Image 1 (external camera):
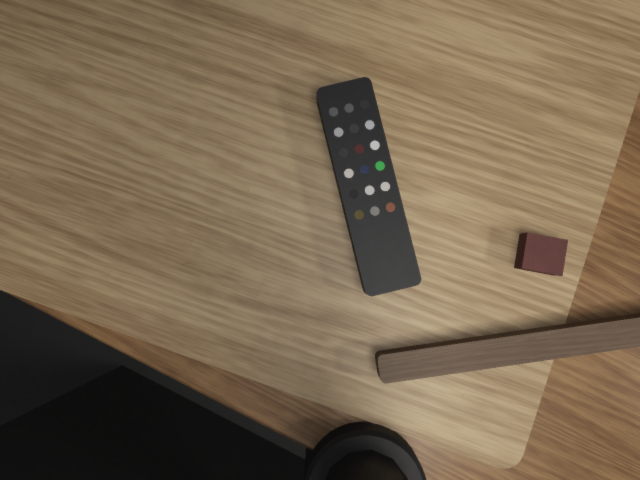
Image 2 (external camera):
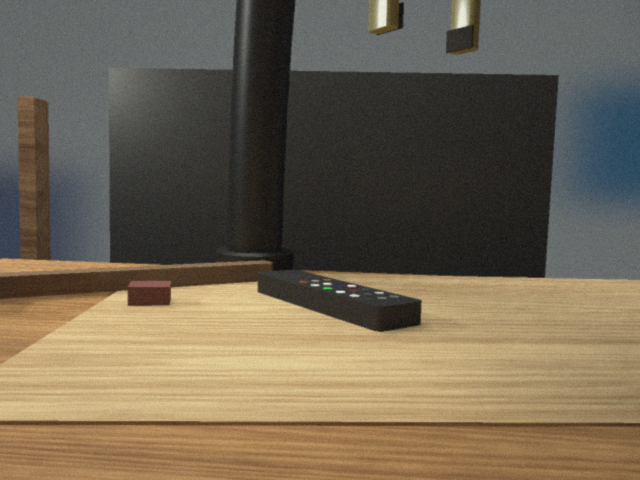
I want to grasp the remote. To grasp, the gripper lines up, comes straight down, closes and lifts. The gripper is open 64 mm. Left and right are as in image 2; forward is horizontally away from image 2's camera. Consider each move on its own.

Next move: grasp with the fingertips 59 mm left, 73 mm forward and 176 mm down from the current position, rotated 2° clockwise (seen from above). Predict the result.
It's held firmly, and lifts cleanly.

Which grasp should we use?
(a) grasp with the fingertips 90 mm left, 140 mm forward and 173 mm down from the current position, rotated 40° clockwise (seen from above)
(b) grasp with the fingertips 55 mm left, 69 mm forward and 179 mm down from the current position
(b)

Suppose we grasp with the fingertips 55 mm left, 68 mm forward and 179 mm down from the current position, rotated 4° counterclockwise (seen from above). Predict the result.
It's held firmly, and lifts cleanly.

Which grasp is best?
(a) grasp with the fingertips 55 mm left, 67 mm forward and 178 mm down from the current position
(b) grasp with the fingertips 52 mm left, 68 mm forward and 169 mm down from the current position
(a)

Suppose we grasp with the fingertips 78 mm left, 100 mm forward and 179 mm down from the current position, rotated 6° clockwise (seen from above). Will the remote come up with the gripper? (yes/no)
yes

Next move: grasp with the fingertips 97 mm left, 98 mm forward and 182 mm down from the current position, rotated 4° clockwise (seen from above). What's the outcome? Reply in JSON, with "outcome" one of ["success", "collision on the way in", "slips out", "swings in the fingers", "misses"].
{"outcome": "collision on the way in"}
